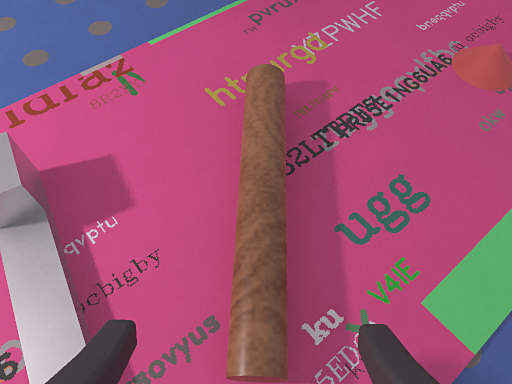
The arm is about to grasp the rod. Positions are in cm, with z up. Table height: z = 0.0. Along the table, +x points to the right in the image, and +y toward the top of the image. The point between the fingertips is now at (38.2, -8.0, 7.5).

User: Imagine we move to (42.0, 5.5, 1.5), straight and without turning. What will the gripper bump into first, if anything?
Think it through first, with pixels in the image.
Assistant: Path of the gripper's tip: (247, 336) to (309, 132)
Height above the table: 7.5 cm to 1.5 cm
After 12.9 cm, a finger hits the rod at (244, 155).
Answer: The rod
